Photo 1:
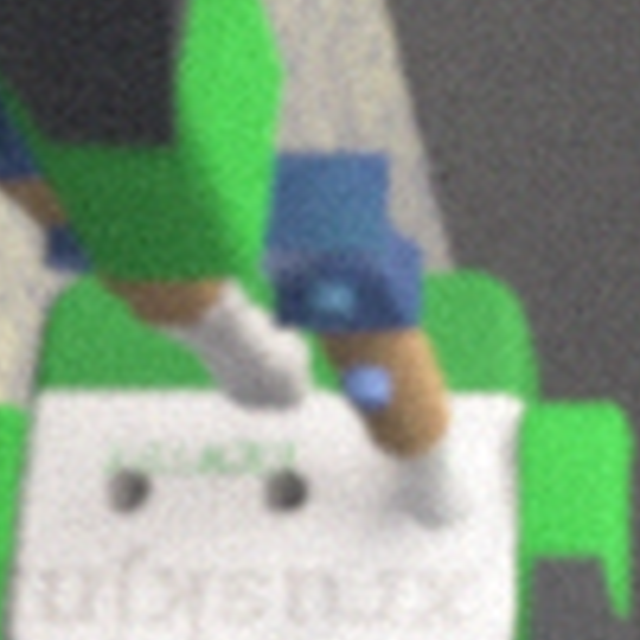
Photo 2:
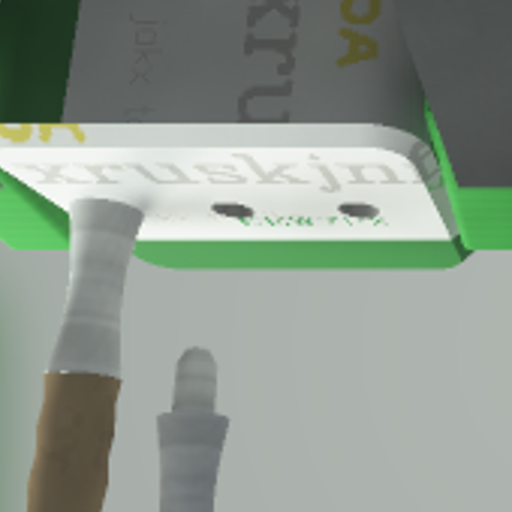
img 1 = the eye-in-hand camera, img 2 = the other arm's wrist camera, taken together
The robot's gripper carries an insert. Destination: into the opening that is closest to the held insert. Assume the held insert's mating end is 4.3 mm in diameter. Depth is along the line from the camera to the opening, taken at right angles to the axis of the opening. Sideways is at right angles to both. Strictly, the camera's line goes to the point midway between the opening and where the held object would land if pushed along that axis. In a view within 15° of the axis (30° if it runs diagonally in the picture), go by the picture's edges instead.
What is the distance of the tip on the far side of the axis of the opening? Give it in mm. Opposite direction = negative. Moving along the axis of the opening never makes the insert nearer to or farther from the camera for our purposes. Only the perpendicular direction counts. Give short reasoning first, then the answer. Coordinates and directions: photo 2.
Photo 2: tip at (198, 350), opening at (233, 210)
Photo 1: tip at (291, 396), opening at (284, 492)
Let g be the gap along the axis, d the offset away from photo 2's camera, and s the offset to the right in photo 2
s ≈ -2.0 mm
In photo 2 it looks 15.9 mm out along the axis: 0.94 g + 0.35 d = 15.9
In photo 1 it looks 4.8 mm across the axis (right is positive): 0.88 d - 0.48 s = 4.8
Solving: g = 15.3 mm, d = 4.4 mm
=> 4.4
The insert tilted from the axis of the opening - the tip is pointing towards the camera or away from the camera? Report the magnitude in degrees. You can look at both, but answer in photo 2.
Away, 5 degrees
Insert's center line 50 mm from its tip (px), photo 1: (33, 139)
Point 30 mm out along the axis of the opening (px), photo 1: (195, 364)
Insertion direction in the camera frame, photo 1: [0.00, 0.32, 0.95]
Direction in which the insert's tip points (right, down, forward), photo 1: [0.08, 0.25, 0.96]
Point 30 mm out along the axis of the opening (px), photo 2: (204, 480)
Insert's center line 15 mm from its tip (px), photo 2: (188, 485)
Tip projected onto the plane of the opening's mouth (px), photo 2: (212, 221)
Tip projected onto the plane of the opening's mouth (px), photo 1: (328, 458)
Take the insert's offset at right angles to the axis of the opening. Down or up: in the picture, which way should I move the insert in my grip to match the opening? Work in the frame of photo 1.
down
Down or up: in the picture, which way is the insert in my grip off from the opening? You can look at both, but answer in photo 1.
up
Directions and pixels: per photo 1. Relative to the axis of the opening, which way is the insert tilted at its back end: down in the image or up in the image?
Down
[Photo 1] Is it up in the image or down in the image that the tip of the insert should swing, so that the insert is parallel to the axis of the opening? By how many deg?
Down, 4 degrees
